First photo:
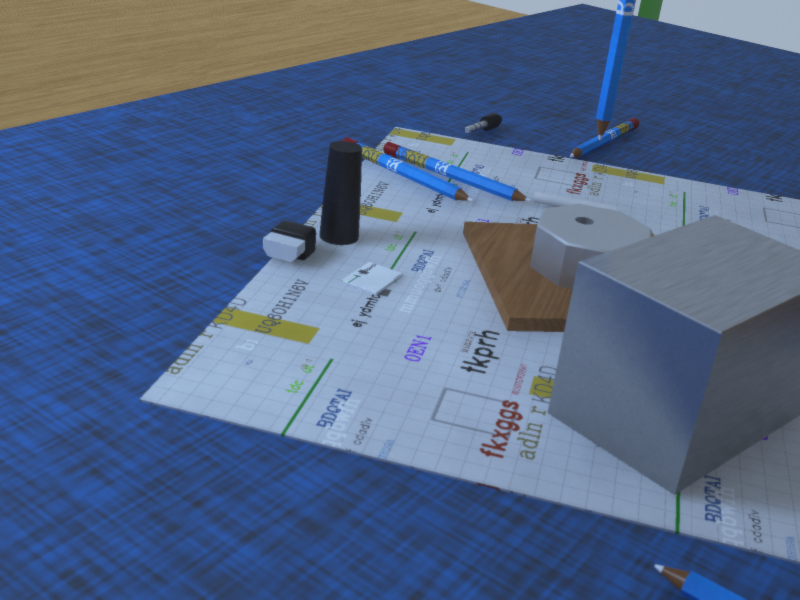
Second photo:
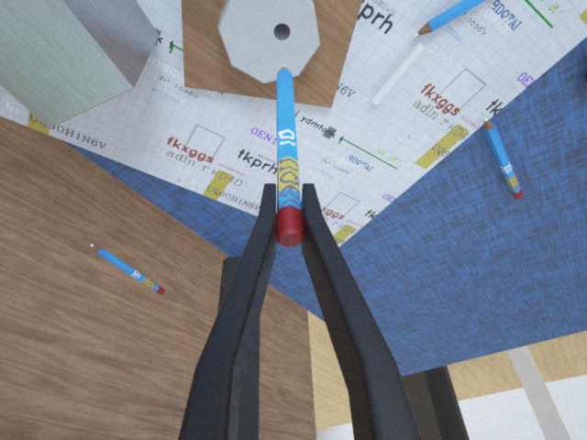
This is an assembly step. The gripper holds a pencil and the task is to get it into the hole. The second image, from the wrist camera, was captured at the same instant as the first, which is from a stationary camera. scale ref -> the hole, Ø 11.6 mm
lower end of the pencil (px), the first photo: [599, 139]
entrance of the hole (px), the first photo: [584, 220]
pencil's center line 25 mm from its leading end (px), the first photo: [607, 98]
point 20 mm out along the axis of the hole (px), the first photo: [590, 190]
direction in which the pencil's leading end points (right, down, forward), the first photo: [-0.09, 0.88, 0.47]
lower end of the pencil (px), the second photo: [283, 66]
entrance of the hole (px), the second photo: [282, 32]
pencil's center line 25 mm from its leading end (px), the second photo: [284, 86]
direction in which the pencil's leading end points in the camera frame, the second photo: [-0.03, -0.74, 0.67]
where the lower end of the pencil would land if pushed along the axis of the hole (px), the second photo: [282, 30]
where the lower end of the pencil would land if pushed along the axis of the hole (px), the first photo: [583, 220]
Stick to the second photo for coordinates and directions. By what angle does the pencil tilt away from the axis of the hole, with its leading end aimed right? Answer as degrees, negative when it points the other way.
0
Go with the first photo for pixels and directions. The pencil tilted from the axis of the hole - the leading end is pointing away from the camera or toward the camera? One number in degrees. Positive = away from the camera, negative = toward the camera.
0
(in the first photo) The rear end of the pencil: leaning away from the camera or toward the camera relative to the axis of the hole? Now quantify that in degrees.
0°
